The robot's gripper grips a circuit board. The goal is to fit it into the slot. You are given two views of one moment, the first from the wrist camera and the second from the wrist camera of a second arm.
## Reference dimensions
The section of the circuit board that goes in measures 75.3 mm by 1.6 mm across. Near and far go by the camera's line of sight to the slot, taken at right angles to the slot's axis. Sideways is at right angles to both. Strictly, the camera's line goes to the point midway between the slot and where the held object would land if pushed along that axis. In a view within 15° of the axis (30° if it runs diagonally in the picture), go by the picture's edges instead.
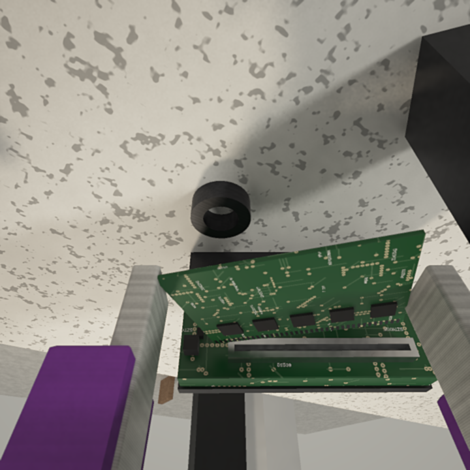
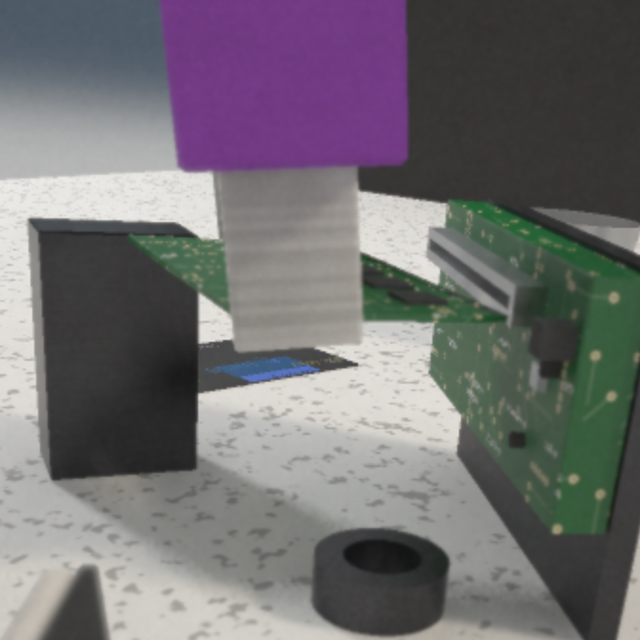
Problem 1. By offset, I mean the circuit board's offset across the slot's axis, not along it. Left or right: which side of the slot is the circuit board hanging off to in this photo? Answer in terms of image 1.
left
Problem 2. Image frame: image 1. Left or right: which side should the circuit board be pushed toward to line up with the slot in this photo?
right
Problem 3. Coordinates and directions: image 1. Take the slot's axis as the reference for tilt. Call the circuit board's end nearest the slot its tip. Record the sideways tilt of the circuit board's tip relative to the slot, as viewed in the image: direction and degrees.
Right, 13°
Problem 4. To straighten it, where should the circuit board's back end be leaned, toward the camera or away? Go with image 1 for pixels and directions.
It should be leaned away from the camera.
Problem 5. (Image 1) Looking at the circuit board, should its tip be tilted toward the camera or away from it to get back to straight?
toward
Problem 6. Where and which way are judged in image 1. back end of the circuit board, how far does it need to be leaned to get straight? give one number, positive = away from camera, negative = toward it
+10°
